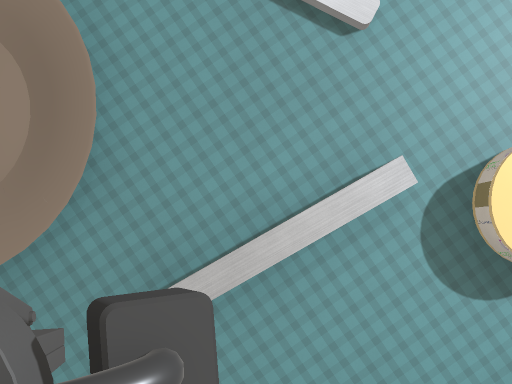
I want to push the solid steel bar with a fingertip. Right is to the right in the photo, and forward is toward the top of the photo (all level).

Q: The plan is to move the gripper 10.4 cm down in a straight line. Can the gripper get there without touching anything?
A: Yes.
